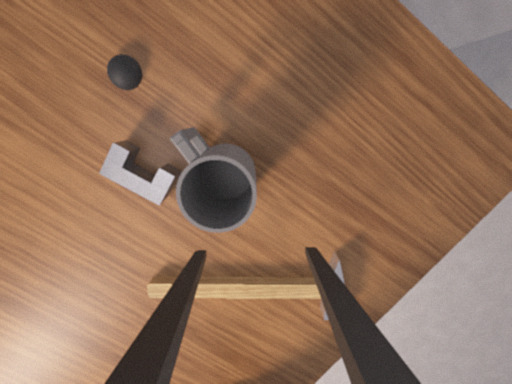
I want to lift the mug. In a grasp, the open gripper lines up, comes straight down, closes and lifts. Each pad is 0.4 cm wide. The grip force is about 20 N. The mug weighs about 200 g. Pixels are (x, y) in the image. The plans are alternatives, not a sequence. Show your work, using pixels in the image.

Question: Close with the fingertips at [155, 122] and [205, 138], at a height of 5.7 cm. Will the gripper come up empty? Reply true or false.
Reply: Way in: clear.
The fingers overlap it by 2.5 cm from their tips.
They meet a corner or a slope.
That's too steep for friction to hold.
Answer: true

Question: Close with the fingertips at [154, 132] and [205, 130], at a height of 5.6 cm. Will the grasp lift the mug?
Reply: Way in: clear.
The fingers overlap it by 2.6 cm from their tips.
They meet a corner or a slope.
That's too steep for friction to hold.
Answer: No

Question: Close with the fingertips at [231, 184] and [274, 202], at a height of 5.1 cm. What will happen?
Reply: Way in: clear.
The fingers overlap it by 4.3 cm from their tips.
Width at the pads: 0.3 cm
Once gripped, the pads press on it head-on.
Weight: about 200 g
Center of mass: [219, 176], 3.9 cm horizontally from the middle of where it's gripped
The pads can hold that.
Answer: It's held firmly, and lifts cleanly.

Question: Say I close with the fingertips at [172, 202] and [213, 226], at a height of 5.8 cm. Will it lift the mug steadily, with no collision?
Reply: Way in: clear.
Between the pads: nothing. They close 0.6 cm to the side of it.
Answer: No

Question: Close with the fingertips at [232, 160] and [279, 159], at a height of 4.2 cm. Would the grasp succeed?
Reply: Way in: clear.
The fingers overlap it by 5.1 cm from their tips.
Width at the pads: 0.7 cm
Once gripped, the pads press on it head-on.
Weight: about 200 g
Center of mass: [219, 176], 3.2 cm horizontally from the middle of where it's gripped
The pads can hold that.
Answer: Yes

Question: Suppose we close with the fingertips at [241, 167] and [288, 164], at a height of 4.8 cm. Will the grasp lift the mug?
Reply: Way in: clear.
The fingers overlap it by 4.6 cm from their tips.
Width at the pads: 0.4 cm
Once gripped, the pads press on it about 5° from head-on.
Weight: about 200 g
Center of mass: [219, 176], 3.4 cm horizontally from the middle of where it's gripped
The pads can hold that.
Answer: Yes.

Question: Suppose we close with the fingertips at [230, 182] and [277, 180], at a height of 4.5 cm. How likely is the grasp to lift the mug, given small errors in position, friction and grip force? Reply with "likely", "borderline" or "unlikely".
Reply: Way in: clear.
The fingers overlap it by 4.9 cm from their tips.
Width at the pads: 0.3 cm
Once gripped, the pads press on it head-on.
Weight: about 200 g
Center of mass: [219, 176], 3.7 cm horizontally from the middle of where it's gripped
The pads can hold that.
Answer: likely

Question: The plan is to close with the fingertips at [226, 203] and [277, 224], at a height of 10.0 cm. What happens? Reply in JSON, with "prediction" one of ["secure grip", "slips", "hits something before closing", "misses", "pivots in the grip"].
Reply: Way in: clear.
Between the pads: nothing. They close 0.6 cm short of it.
Answer: {"prediction": "misses"}
